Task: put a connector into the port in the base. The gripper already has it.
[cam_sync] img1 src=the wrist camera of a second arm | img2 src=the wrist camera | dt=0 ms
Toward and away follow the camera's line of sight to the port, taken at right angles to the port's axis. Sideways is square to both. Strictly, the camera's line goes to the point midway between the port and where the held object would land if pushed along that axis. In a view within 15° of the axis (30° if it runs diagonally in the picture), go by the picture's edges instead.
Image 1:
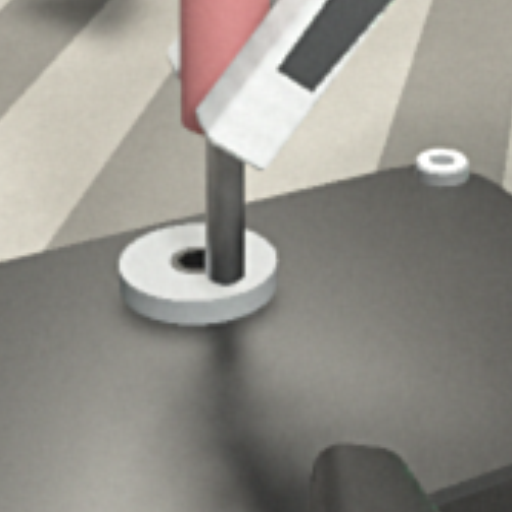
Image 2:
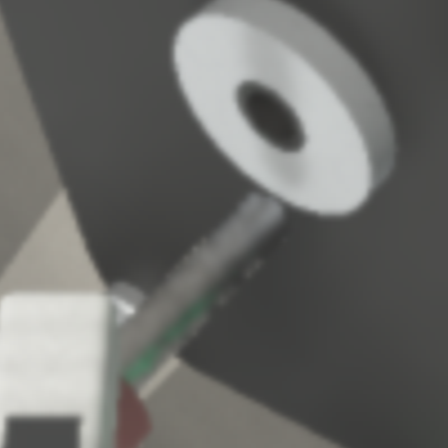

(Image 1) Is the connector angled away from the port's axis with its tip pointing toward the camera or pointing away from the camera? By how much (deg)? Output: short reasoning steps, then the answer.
Tip at (225,279)
30 mm back along its center line: (224,5)
If it were straight, that would be at (221,5)
The difference has a component of 0.2 px toward the camera
At about 3.48 px/mm, that's 0.2 / 3.48 = 0.1 mm
Its rear end leans asin(0.1 / 30) = 0° that way
Answer: 0°
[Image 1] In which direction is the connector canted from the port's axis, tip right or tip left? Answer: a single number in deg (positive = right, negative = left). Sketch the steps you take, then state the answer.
Tip at (225,279)
30 mm back along its center line: (224,5)
If it were straight, that would be at (221,5)
The difference has a component of 3.2 px right
At about 10.36 px/mm, that's 3.2 / 10.36 = 0.3 mm
Its rear end leans asin(0.3 / 30) = 1° that way, so its tip points left
Answer: -1
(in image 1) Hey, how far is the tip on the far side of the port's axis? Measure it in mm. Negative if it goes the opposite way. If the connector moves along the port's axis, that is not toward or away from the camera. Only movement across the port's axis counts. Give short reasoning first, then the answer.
Image 1: tip at (225,279), port at (198,260)
Image 2: tip at (272,210), port at (270,116)
Let g be the gap along the axis, d the offset away from image 1's camera, and s the offset to the right in image 1
s ≈ 2.8 mm
In image 1 it looks -2.1 mm out along the axis: 0.88 g + 0.48 d = -2.1
In image 2 it looks 4.4 mm out along the axis: 0.88 g - 0.46 d - 0.14 s = 4.4
Solving: g = 1.6 mm, d = -7.3 mm
Answer: -7.3
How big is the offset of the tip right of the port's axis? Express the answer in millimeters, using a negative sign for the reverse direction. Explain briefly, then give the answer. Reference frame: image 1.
Tip at (225,279), port at (198,260)
Gap along the axis ≈ 1.7 mm
Pushed straight in, it lands at (225,294)
Its miss has a component of 26.8 px right
Scale that way ≈ 9.57 px/mm
Offset = 26.8 / 9.57 = 2.8 mm
Answer: 2.8
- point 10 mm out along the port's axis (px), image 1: (196,175)
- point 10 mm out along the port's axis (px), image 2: (173,211)
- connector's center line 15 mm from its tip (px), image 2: (130,357)
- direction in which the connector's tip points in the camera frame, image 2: [0.61, -0.60, 0.52]
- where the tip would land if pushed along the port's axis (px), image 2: (287,195)
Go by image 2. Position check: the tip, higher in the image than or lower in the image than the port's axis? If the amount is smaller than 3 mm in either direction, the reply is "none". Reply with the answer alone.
lower
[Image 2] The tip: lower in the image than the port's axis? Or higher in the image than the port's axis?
lower
